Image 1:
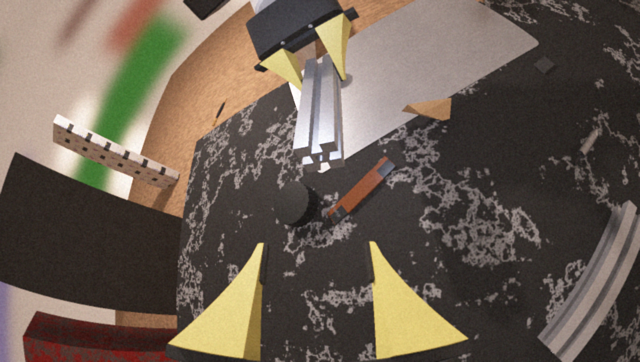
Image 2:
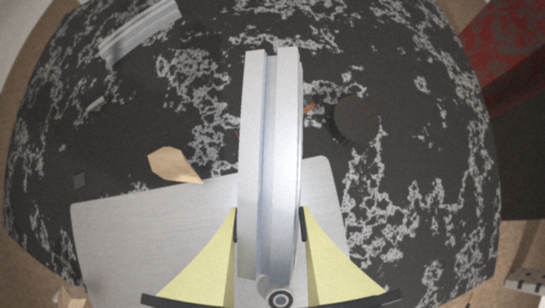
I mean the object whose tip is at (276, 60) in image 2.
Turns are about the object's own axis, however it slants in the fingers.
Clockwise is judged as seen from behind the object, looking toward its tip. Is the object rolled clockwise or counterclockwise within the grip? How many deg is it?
Counterclockwise, 14°
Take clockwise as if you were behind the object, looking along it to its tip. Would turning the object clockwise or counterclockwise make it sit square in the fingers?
Clockwise
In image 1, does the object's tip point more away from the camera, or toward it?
Toward
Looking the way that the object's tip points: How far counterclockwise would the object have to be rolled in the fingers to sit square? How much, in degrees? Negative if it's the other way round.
-14
